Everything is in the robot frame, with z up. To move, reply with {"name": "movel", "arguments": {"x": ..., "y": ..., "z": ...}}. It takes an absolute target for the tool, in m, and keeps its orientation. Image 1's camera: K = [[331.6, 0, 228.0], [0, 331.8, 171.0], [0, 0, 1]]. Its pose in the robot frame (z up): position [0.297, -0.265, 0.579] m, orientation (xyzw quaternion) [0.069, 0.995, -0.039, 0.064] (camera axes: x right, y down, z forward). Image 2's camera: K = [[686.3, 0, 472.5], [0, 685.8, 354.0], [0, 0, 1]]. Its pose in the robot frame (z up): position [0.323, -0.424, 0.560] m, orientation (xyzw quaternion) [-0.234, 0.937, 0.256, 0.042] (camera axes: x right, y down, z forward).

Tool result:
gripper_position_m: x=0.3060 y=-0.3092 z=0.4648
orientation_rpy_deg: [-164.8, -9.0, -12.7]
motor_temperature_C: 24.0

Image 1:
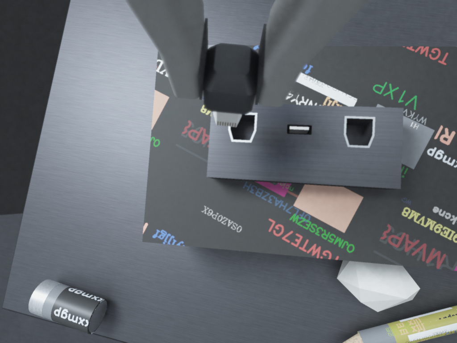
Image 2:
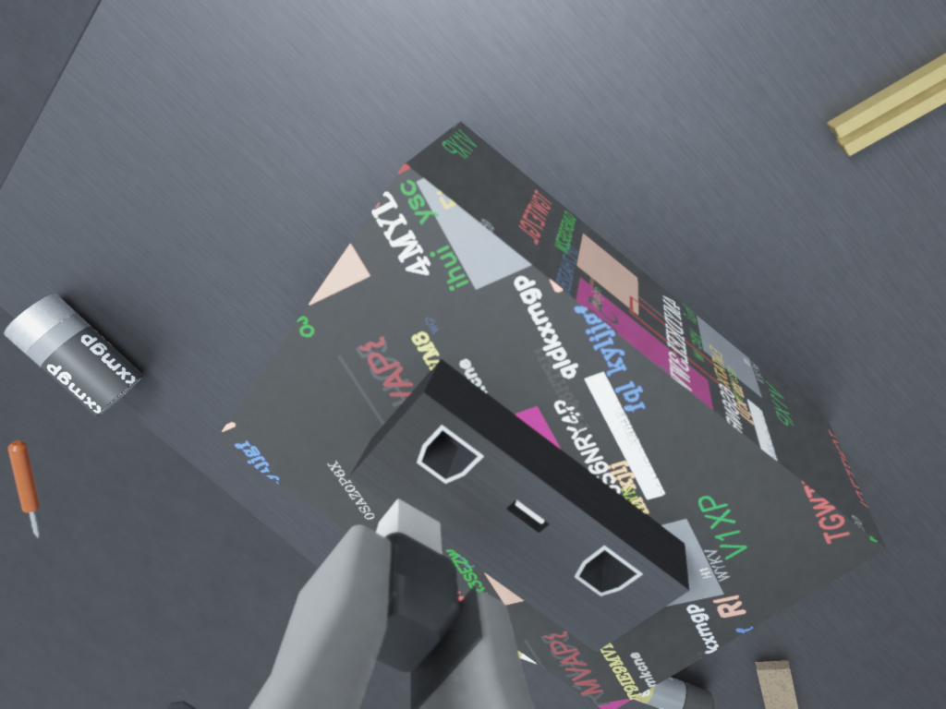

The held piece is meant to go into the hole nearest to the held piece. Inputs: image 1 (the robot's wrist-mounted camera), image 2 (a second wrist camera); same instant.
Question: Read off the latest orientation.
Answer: [-164.8, -9.0, -12.7]

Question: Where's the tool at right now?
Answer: x=0.3060 y=-0.3092 z=0.4648

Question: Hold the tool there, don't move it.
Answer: {"name": "movel", "arguments": {"x": 0.3060, "y": -0.3092, "z": 0.4648}}
